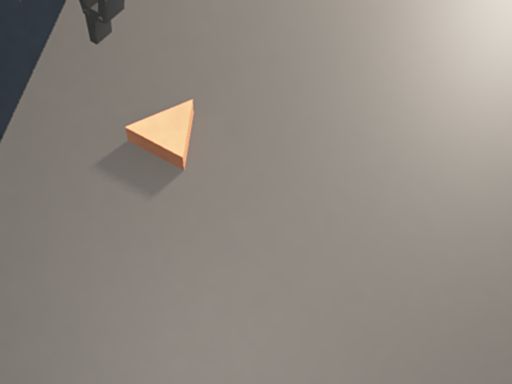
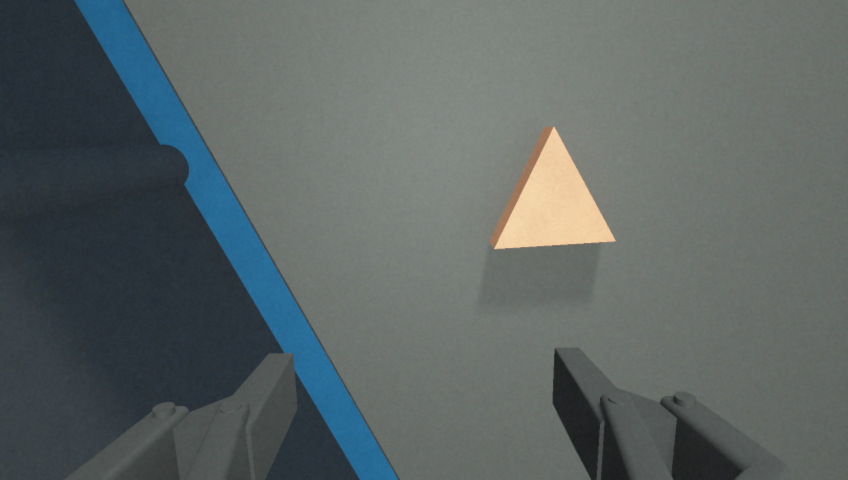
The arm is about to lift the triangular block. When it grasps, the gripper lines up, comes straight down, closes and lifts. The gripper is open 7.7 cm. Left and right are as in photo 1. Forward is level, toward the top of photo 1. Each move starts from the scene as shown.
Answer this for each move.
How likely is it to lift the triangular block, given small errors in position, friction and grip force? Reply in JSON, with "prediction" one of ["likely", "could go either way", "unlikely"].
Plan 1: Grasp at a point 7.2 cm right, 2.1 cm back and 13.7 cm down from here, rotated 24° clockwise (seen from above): {"prediction": "likely"}
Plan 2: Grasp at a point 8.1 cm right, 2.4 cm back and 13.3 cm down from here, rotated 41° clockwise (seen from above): {"prediction": "likely"}
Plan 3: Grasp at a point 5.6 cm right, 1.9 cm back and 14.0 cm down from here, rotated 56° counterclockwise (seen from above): {"prediction": "unlikely"}
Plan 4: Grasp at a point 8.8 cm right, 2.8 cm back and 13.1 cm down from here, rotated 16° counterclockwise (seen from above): {"prediction": "unlikely"}
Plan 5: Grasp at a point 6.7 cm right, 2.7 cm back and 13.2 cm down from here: {"prediction": "likely"}
